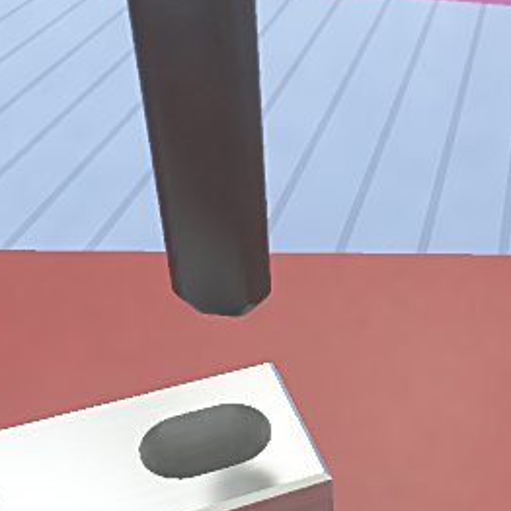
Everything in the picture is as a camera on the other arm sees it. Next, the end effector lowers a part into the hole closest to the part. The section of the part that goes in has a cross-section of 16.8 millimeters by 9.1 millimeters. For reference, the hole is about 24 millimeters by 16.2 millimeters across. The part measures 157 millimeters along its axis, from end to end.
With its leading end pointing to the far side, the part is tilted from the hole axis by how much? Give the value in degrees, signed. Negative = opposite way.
0
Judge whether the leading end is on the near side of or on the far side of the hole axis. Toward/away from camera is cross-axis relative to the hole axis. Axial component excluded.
Far side
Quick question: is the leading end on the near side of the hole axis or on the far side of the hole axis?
Far side
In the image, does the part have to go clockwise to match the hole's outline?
No.
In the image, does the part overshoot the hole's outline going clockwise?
Yes.
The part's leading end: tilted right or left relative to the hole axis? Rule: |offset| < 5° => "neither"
neither
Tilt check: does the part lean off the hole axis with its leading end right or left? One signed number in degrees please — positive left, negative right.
1
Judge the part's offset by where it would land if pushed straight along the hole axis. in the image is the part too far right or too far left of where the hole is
too far right
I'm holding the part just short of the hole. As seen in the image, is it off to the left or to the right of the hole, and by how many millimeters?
To the right, 6.5 mm
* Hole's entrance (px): (206, 439)
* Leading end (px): (223, 306)
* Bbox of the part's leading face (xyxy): [194, 295, 252, 316]
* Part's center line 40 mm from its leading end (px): (199, 70)
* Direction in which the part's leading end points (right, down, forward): [-0.05, 0.72, 0.69]
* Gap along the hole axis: 21.2 mm
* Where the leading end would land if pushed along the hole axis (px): (235, 396)
